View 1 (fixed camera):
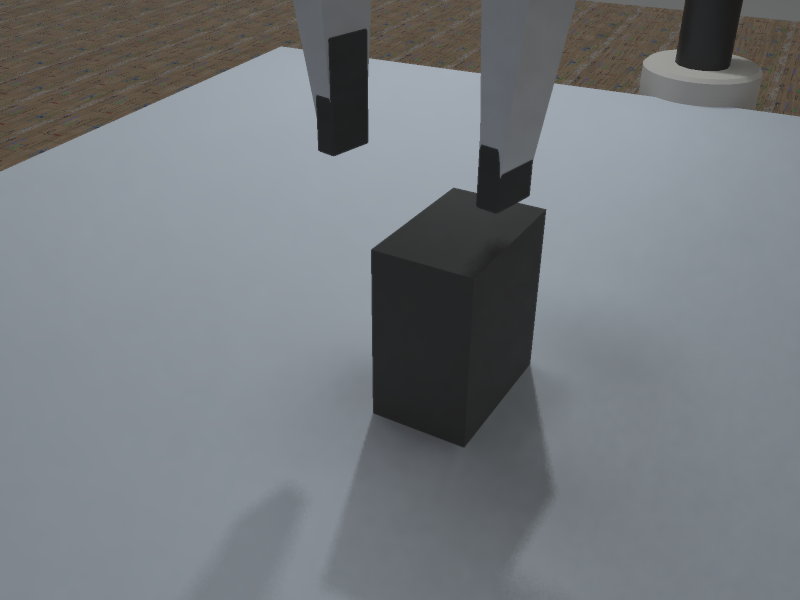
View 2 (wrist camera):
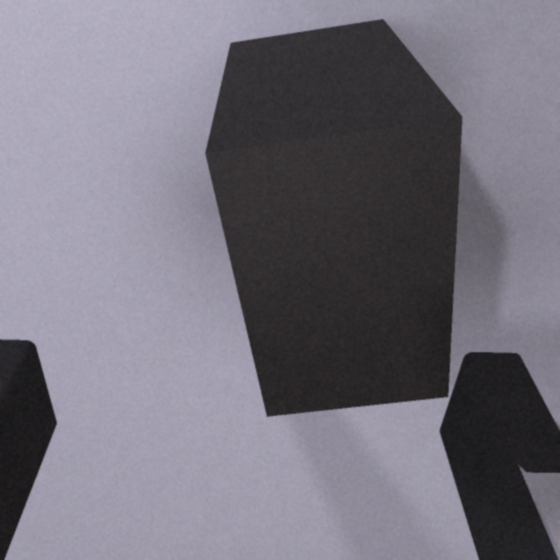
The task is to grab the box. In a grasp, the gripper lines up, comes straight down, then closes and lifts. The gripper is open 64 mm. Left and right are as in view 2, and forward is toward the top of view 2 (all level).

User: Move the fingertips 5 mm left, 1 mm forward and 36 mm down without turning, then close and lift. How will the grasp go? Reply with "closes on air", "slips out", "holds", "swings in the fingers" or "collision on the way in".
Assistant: collision on the way in

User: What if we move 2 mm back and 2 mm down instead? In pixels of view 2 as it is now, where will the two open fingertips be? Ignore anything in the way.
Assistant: (54, 384) and (446, 393)

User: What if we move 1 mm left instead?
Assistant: (43, 384) and (445, 393)

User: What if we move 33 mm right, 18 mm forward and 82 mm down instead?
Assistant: (261, 100) and (504, 111)
